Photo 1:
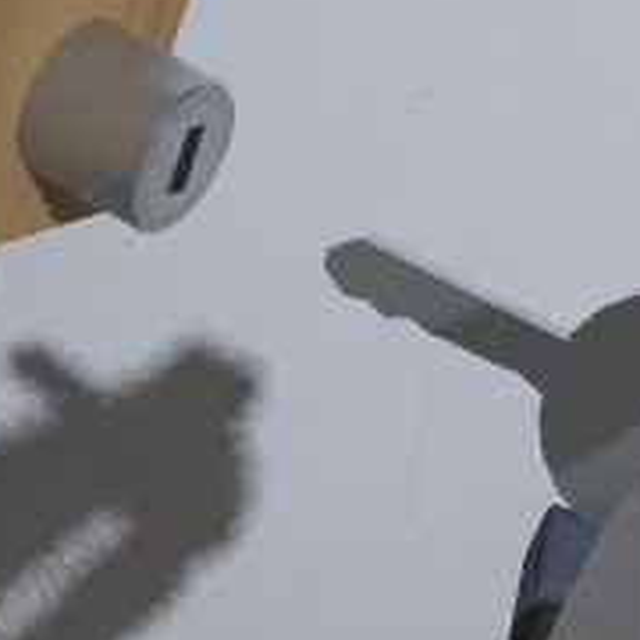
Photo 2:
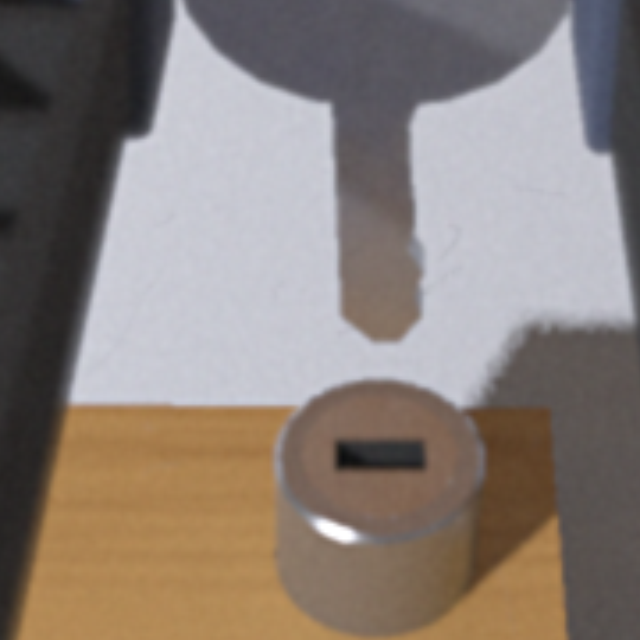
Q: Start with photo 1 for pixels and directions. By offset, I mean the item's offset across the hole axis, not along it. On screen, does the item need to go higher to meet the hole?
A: Yes
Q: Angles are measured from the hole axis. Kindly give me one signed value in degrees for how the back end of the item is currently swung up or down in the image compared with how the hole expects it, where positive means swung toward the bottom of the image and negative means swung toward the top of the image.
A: -2°
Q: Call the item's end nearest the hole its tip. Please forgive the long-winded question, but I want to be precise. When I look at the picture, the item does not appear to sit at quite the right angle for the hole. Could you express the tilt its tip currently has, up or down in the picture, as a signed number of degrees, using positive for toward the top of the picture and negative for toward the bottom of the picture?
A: -2°
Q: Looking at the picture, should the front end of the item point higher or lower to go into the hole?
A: higher
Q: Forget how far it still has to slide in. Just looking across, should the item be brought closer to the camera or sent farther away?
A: farther away
